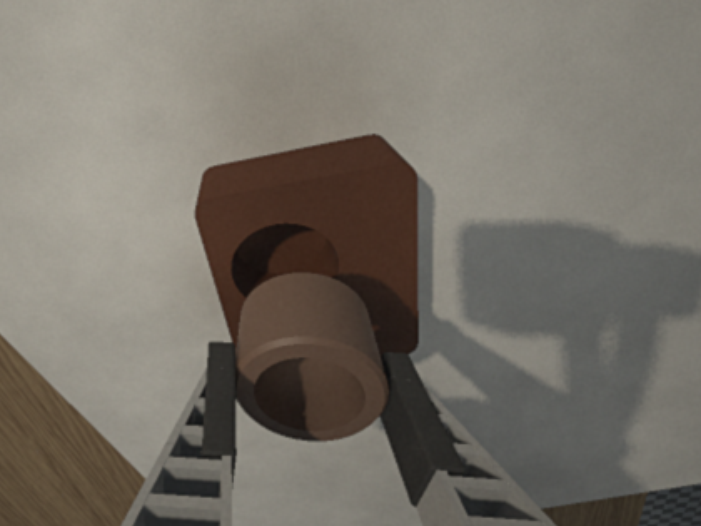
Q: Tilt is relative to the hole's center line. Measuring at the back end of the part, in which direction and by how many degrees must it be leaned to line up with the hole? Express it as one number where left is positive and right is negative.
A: -5°

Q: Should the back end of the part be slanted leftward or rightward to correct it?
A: It should be slanted rightward.

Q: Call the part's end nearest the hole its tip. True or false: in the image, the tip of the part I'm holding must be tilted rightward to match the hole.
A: False

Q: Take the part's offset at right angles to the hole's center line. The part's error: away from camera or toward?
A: Toward the camera.

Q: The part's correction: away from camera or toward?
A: Away from the camera.

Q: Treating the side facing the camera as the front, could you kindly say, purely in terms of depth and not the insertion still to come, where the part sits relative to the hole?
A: In front of it

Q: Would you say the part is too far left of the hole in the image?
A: No

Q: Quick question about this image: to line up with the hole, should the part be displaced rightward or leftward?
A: It should be displaced leftward.
